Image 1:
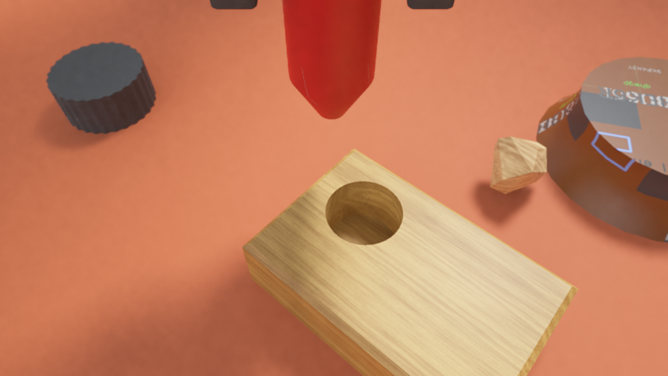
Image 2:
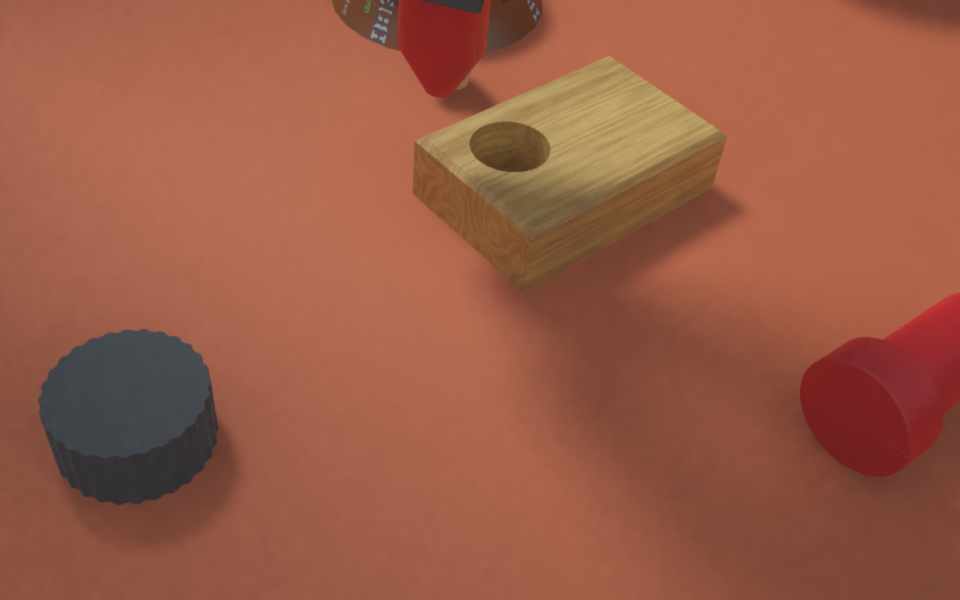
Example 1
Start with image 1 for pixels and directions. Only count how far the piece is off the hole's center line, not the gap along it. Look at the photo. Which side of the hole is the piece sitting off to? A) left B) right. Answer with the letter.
A

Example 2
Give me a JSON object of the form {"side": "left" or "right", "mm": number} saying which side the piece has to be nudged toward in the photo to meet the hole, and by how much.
{"side": "right", "mm": 10.8}

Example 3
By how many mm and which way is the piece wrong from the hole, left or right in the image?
10.8 mm left

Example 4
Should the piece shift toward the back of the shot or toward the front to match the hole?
Toward the front

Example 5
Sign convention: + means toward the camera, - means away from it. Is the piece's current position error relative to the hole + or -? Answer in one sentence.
The error is -.

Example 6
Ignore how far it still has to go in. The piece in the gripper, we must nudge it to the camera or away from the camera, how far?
To the camera, 19.8 mm.
